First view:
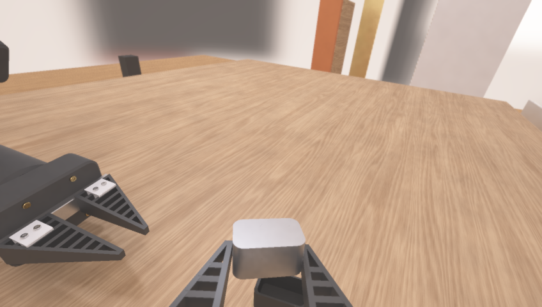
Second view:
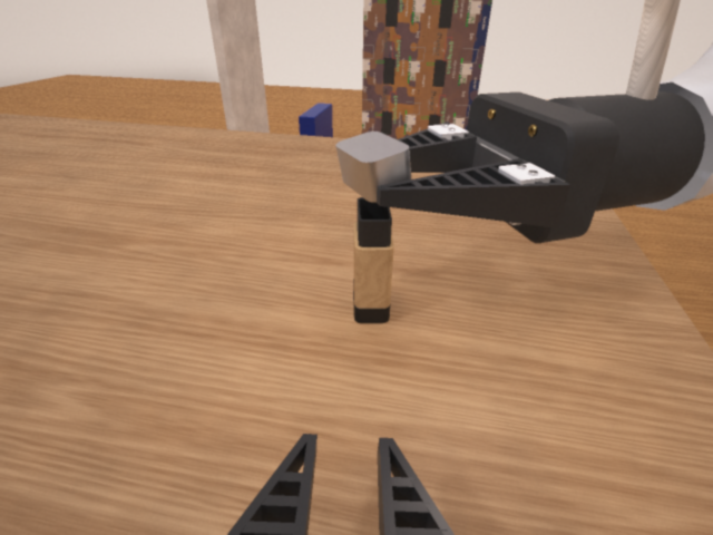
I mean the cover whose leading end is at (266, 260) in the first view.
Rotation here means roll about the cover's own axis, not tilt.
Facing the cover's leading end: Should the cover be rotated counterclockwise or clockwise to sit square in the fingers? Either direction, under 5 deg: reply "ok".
counterclockwise
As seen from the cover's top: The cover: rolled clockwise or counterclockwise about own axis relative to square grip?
counterclockwise
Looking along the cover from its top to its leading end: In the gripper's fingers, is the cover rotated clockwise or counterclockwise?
counterclockwise
